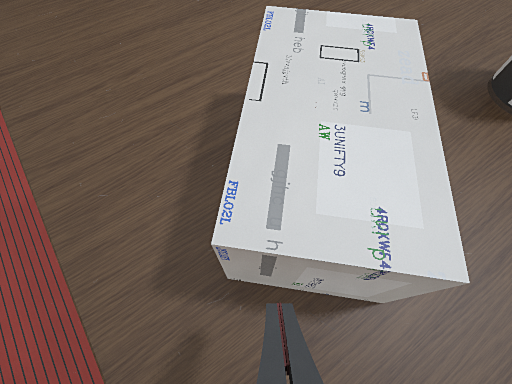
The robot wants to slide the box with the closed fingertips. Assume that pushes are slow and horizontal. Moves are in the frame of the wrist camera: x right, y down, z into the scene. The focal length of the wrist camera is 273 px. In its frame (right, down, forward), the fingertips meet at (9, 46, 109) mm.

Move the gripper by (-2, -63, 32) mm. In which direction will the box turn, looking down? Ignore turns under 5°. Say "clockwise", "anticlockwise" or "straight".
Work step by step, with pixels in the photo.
The push goes from (278, 307) to (269, 159).
In the photo, it goes mostly up.
The center of mass is at (322, 149). Projected to the push's height, it's at (335, 115).
The push's line passes left of the center of mass.
Pushing up, left of the center of mass, turns it clockwise.
Answer: clockwise

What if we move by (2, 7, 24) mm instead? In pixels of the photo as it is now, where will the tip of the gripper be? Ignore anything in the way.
(278, 300)

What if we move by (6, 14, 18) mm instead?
(288, 322)

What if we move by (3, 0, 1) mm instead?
(286, 306)

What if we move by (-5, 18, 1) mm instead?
(265, 349)

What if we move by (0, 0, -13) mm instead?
(281, 323)

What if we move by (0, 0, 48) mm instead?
(272, 272)
